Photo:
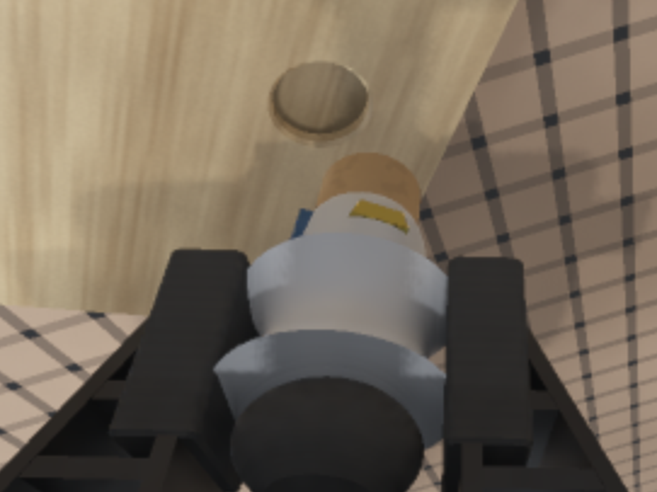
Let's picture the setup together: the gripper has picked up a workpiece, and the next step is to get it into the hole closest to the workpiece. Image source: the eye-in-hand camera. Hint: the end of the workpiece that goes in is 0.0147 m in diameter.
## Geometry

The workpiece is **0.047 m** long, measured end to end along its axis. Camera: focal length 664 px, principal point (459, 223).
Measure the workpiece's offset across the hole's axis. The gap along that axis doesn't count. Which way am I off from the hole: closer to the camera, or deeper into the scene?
Closer to the camera.
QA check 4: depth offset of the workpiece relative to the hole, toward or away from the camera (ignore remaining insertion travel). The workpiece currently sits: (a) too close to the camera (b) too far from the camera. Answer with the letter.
a
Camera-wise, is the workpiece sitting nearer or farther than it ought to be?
nearer
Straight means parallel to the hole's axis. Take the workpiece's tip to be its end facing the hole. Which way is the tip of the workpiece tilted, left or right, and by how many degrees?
Right, 12 degrees
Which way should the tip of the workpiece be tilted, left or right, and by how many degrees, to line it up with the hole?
Left, 12 degrees
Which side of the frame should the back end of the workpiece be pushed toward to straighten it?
Right
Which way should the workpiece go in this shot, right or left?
It should go left.
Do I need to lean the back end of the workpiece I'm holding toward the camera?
No.
